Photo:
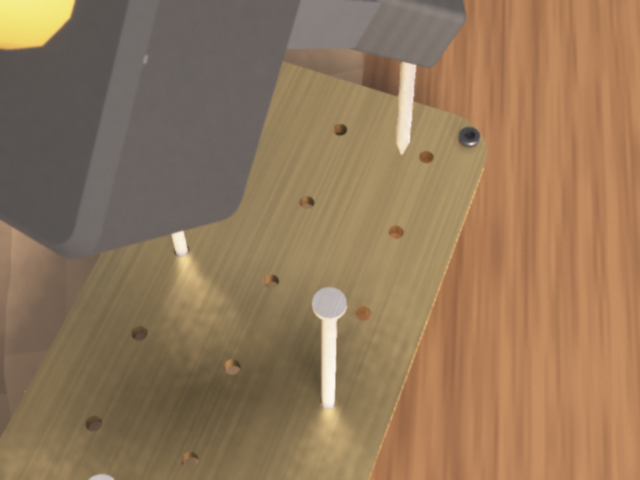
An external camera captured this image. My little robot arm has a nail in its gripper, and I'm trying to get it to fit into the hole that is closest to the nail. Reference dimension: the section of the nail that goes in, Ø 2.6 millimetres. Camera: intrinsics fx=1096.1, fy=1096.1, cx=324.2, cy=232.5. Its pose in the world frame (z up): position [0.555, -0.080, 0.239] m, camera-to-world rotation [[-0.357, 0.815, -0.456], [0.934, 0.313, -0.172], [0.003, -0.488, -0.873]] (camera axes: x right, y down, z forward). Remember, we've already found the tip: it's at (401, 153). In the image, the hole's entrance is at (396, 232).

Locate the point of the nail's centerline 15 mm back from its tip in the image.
(405, 103)
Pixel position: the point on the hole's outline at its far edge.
(396, 225)
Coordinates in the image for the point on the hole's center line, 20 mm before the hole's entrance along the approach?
(401, 185)
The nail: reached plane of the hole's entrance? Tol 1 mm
no
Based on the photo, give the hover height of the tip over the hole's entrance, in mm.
35.9
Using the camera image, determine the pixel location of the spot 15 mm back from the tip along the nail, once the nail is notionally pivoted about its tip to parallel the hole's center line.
(406, 108)
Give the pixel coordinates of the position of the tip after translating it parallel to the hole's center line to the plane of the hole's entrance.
(391, 242)
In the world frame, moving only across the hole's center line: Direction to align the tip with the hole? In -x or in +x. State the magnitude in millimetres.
2.8 mm -x
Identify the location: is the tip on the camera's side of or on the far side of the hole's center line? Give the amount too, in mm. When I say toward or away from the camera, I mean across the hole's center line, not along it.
2.7 mm to the camera's side
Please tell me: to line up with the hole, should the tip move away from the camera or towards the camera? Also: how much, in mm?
2.7 mm away
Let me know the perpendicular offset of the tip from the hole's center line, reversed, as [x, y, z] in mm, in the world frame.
[-2.8, 0.1, 0.0]
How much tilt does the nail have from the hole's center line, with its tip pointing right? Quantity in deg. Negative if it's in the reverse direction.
1
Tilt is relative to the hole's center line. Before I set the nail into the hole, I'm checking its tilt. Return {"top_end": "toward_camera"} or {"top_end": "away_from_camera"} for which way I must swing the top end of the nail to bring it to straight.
{"top_end": "toward_camera"}
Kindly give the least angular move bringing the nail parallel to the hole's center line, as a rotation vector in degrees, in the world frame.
[-2, 4, 0]
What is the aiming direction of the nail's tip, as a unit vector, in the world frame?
[0.07, 0.04, -1.00]
